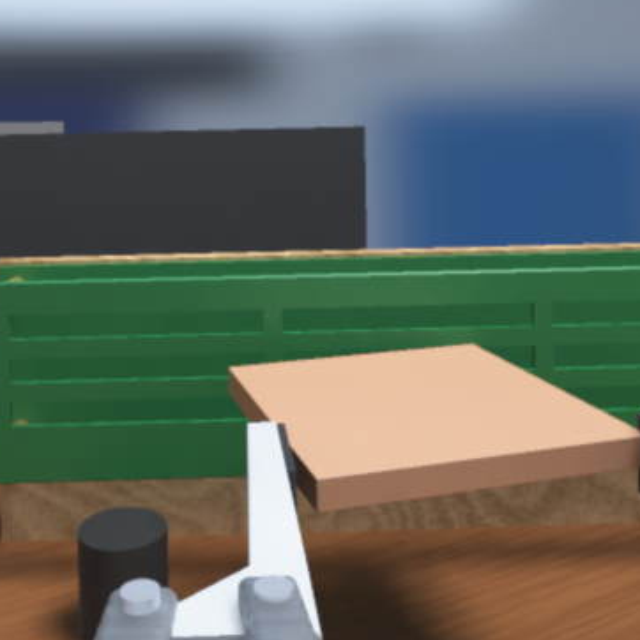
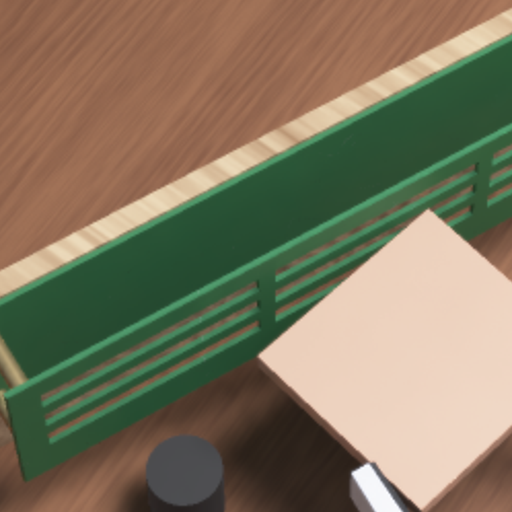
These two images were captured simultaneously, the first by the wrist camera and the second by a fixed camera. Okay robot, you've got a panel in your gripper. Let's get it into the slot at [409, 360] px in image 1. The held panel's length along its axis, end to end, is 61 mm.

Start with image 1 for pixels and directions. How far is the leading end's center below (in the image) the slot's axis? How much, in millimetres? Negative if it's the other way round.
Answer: -0.7

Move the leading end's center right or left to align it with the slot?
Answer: right

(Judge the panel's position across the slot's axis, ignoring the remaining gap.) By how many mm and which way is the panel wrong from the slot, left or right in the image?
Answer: 15.3 mm left

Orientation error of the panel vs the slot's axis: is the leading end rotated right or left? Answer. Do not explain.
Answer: left

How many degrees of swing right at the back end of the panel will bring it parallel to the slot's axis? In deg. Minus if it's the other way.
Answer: -13

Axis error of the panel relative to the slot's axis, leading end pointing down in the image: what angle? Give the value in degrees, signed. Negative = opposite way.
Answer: -1

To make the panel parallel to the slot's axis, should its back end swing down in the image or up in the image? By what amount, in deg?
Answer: 1 degree up
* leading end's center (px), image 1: (355, 367)
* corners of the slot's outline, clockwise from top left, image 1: (282, 351), (534, 345), (534, 369), (283, 376)
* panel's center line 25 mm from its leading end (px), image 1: (399, 401)
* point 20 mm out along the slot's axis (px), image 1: (430, 385)
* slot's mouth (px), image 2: (377, 242)
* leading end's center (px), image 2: (343, 285)
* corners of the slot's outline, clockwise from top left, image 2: (275, 291), (476, 182), (475, 194), (275, 302)
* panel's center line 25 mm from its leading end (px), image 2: (409, 345)
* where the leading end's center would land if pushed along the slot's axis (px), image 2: (329, 265)
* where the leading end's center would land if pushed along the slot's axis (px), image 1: (350, 358)

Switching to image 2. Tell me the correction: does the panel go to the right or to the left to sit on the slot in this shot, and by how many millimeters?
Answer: To the right, 14.3 millimeters

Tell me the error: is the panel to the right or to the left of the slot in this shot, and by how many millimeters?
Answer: To the left, 14.3 millimeters
